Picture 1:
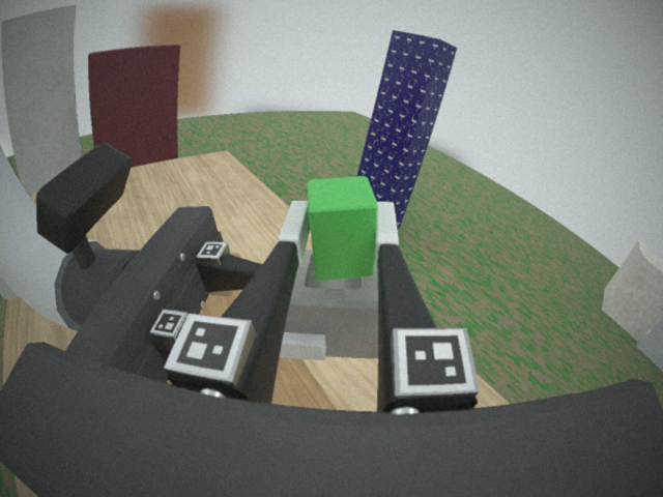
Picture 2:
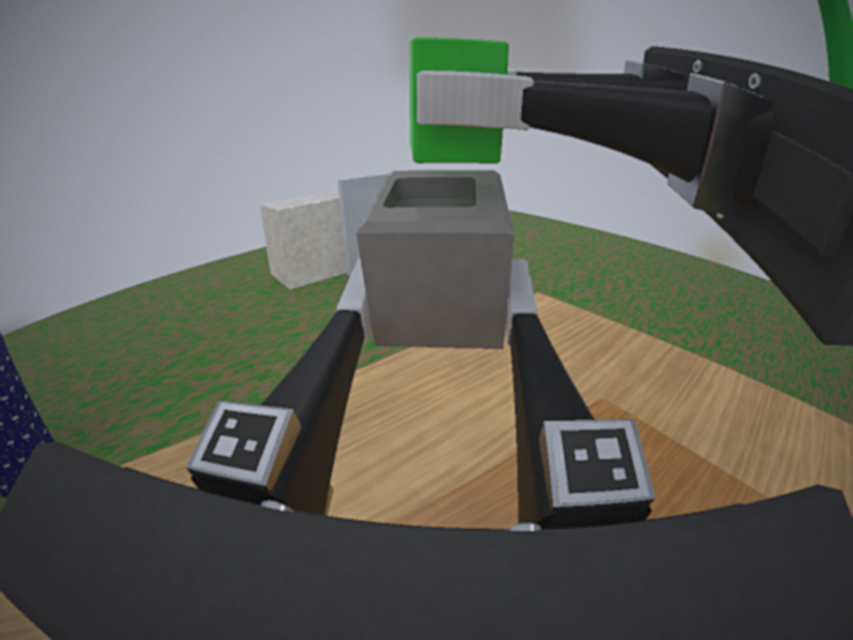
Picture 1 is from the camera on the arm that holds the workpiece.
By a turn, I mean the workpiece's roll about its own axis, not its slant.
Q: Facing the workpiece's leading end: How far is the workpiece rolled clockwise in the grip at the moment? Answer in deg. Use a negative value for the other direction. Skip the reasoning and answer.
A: 10
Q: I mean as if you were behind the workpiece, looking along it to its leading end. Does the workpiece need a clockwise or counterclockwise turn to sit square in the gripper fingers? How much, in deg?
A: clockwise, 10°
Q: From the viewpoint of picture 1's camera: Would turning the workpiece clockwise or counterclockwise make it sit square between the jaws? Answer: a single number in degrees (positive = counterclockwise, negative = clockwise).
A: -10
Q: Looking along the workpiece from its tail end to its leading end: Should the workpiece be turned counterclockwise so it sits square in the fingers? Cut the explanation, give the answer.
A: no
